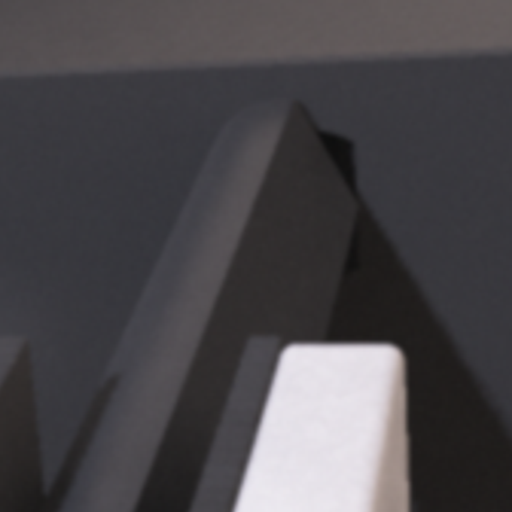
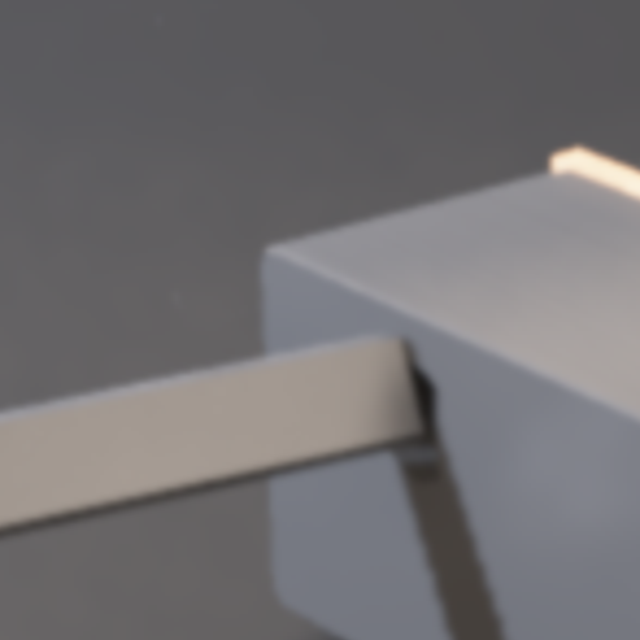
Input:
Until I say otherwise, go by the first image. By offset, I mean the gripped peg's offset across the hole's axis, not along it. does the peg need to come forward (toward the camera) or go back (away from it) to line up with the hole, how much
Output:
back, 4.5 mm
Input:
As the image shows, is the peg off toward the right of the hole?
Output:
No
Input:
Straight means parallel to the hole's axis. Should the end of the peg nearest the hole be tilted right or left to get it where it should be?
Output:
left
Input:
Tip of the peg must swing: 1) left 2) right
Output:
1
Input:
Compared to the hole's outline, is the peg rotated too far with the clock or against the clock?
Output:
against
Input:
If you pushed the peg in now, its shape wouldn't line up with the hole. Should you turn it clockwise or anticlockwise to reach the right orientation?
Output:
Turn it clockwise.
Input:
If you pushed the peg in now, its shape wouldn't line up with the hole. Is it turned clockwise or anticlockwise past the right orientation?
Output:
It's turned anticlockwise past it.
